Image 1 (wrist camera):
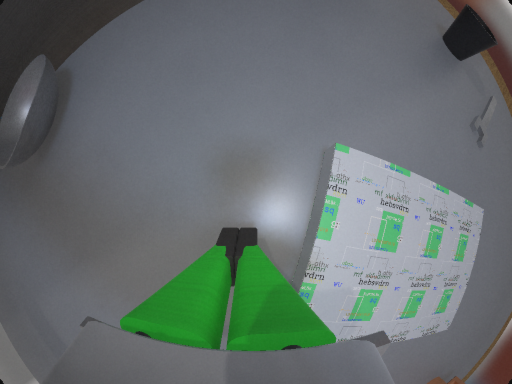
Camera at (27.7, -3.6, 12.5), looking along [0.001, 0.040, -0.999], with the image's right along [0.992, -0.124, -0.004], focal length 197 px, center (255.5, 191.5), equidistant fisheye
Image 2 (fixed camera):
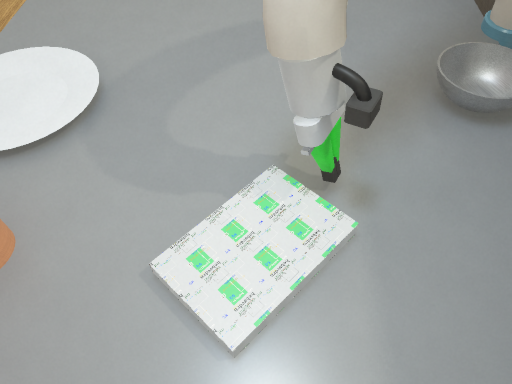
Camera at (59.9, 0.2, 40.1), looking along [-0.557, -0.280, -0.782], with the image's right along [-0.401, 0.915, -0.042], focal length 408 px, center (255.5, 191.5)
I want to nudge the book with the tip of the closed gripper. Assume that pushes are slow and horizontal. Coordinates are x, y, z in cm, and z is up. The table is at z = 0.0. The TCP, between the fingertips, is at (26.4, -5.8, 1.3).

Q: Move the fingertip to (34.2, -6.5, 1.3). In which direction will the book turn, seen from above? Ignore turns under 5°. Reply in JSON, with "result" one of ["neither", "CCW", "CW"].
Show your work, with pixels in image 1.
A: The push goes from (240, 240) to (364, 231).
In image 1, it goes mostly right.
The center of mass is at (414, 266).
The push's line passes above the center of mass.
Pushing right, above the center of mass, turns it clockwise.
Answer: {"result": "CW"}

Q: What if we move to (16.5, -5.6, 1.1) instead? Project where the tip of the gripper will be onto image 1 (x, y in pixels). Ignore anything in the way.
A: (108, 243)
